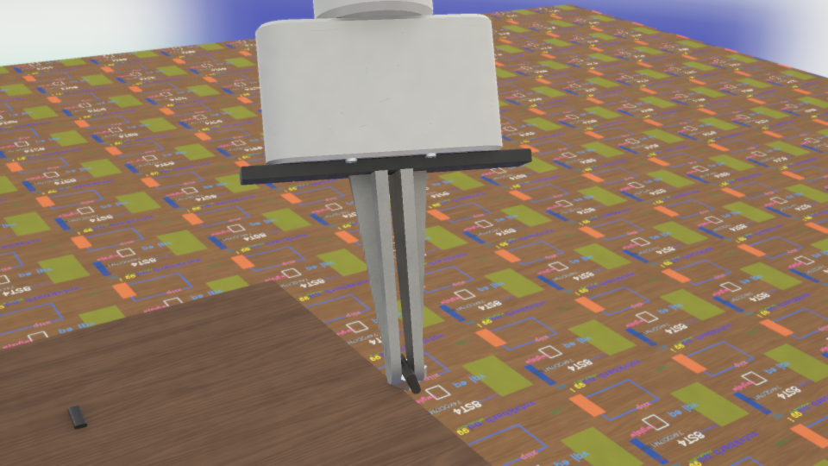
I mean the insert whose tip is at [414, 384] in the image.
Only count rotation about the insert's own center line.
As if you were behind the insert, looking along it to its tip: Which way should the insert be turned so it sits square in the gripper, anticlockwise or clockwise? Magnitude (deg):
anticlockwise, 18 degrees

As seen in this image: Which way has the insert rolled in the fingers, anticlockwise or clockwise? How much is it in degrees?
anticlockwise, 18 degrees
